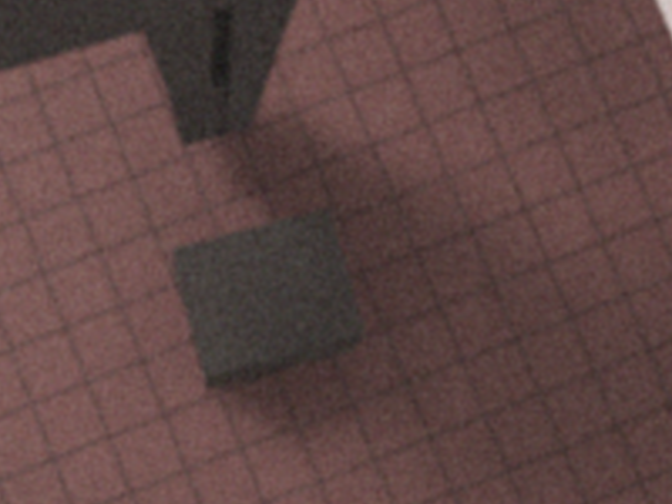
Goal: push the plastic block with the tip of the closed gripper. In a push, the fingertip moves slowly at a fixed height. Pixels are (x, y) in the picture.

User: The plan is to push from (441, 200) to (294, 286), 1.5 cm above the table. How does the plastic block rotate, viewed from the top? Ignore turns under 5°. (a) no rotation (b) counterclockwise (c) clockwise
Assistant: a
